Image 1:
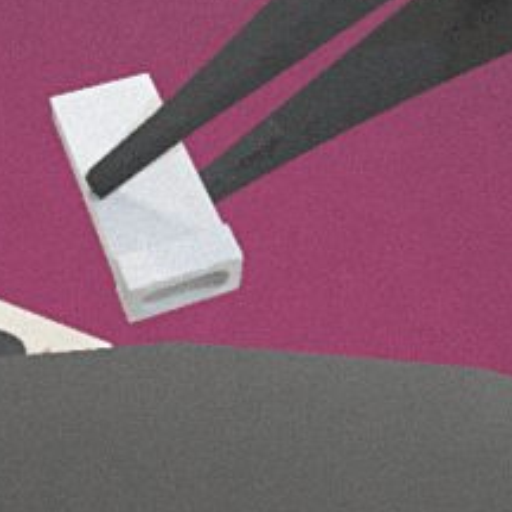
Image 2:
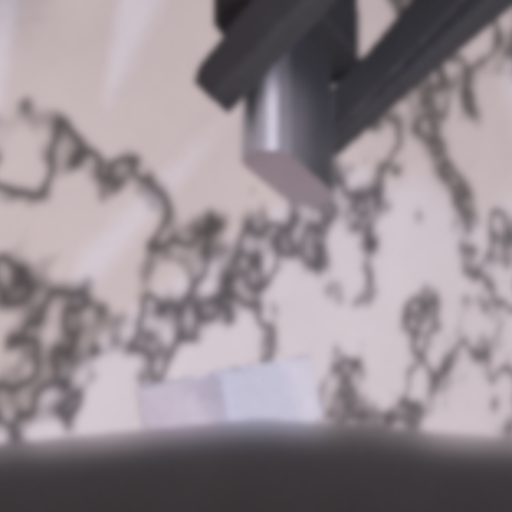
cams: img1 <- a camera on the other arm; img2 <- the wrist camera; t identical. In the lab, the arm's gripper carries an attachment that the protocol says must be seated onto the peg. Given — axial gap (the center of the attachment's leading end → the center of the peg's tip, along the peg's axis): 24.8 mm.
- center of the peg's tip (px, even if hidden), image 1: (177, 388)
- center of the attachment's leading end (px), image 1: (185, 290)
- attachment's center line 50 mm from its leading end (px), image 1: (108, 114)
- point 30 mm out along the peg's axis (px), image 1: (177, 245)
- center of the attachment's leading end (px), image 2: (227, 369)
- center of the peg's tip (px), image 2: (289, 179)
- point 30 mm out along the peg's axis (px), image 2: (291, 406)
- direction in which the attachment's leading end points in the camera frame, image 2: [-0.17, -0.98, 0.09]
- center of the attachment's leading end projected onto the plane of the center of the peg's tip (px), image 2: (229, 186)
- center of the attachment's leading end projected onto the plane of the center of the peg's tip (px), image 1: (186, 408)

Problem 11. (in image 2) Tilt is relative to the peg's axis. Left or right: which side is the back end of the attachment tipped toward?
Right

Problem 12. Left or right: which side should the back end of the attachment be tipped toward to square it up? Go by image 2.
Left

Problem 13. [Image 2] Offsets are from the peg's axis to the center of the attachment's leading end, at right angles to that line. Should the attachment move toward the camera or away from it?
toward

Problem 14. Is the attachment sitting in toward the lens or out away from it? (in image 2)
out

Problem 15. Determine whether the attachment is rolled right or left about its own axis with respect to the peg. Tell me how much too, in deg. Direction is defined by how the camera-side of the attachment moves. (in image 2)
left, 1°

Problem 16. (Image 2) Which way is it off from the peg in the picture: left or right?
Left

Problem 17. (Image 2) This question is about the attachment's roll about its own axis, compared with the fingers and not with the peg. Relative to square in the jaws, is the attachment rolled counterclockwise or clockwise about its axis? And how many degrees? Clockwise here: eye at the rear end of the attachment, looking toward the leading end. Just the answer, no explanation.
counterclockwise, 27°

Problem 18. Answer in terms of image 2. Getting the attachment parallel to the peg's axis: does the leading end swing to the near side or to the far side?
far side

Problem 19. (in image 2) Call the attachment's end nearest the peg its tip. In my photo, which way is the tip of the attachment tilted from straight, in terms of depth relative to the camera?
Toward the camera
